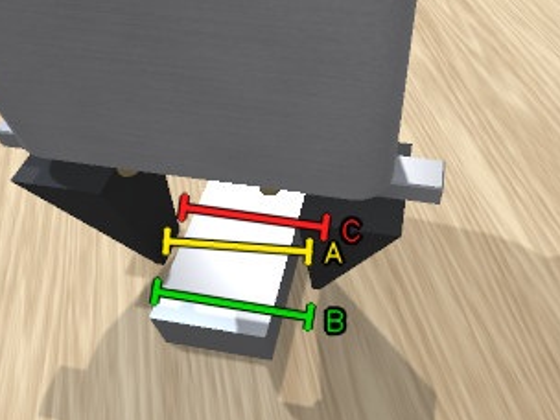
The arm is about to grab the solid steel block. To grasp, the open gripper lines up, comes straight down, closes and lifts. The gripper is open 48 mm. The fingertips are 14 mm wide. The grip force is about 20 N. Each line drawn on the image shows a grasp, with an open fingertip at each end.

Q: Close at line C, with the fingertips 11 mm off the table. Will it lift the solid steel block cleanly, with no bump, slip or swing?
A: Yes.
